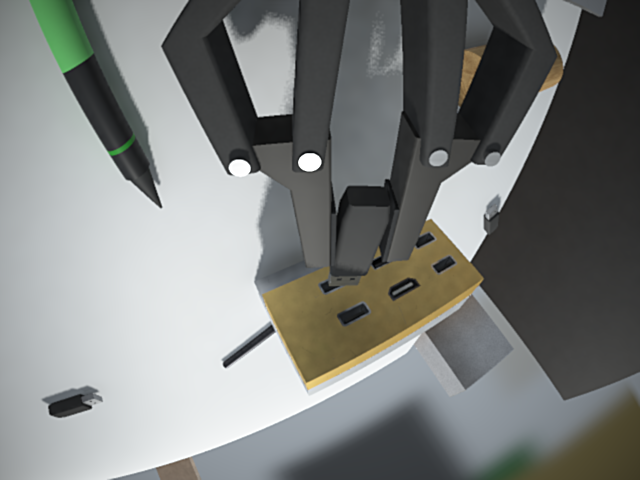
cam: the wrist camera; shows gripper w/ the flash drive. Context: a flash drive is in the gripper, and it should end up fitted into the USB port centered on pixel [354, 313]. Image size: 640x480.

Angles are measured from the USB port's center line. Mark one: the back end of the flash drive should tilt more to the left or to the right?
left

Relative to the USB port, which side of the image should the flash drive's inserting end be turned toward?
Right

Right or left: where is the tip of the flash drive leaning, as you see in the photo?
left

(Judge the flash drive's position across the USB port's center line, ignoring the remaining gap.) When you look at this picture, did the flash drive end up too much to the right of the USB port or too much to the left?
left

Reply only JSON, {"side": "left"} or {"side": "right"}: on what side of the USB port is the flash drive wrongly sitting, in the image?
{"side": "left"}

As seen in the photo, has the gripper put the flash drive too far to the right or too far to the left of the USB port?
It has put it too far to the left.

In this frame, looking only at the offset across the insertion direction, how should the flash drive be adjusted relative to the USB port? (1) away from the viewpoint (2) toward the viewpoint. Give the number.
2

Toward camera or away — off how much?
7.8 mm away from the camera.

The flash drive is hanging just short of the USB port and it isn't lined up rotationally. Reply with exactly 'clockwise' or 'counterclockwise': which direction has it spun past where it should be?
clockwise

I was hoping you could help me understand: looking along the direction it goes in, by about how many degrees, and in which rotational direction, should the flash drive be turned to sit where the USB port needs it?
24° counterclockwise

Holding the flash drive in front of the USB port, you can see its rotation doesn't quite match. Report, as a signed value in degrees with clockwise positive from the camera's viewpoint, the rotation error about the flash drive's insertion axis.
+24 degrees
